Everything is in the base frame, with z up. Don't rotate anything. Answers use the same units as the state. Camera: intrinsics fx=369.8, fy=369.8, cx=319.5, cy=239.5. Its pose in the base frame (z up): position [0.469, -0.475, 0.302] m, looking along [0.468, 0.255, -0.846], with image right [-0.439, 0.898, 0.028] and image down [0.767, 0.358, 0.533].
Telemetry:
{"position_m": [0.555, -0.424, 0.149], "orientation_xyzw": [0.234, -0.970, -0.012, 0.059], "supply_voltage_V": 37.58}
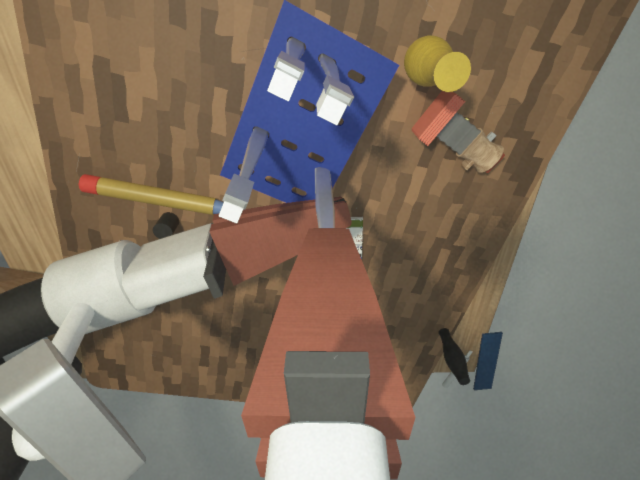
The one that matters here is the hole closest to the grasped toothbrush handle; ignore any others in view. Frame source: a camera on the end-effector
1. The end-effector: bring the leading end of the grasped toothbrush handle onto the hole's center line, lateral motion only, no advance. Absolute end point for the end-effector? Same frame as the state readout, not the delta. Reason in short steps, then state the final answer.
Now at [0.555, -0.424, 0.149]
Move by [-0.001, -0.005, 0.000]
x: 0.555 - 0.001 = 0.554
y: -0.424 - 0.005 = -0.429
z: 0.149 + 0.000 = 0.149
=> [0.554, -0.429, 0.149]
